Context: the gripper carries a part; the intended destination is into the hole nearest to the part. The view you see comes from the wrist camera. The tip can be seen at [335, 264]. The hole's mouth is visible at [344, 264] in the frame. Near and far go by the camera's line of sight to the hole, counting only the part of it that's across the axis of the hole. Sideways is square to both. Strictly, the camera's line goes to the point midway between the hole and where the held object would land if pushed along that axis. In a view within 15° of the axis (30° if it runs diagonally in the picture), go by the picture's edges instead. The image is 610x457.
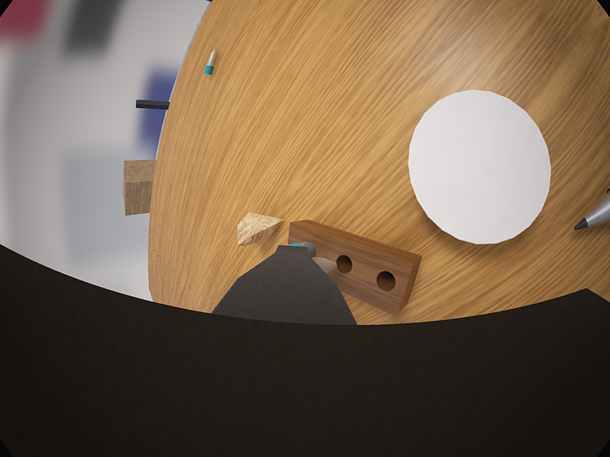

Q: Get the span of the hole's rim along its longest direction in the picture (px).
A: 19
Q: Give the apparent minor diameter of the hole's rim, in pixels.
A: 15
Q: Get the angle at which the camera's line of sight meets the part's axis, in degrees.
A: 57
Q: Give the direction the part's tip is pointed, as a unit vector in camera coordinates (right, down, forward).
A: [0.89, -0.03, 0.45]
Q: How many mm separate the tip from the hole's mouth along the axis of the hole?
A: 8 mm
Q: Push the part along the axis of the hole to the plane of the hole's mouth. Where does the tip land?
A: [342, 261]
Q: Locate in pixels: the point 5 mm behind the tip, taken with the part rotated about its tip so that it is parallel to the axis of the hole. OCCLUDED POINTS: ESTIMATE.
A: [330, 267]
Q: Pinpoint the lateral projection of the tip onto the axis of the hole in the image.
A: [336, 267]
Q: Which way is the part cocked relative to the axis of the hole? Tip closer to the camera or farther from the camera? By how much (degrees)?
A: 17 degrees closer
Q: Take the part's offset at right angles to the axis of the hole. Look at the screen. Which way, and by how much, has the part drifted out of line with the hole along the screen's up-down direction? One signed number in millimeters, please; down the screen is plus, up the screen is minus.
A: -2 mm
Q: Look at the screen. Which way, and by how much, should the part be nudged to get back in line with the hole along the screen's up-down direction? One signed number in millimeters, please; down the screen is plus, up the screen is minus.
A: +2 mm
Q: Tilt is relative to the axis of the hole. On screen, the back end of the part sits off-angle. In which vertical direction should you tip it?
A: Down
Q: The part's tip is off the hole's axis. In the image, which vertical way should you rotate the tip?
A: Up
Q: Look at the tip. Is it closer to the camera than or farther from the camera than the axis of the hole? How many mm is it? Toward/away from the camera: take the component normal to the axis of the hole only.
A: 0 mm
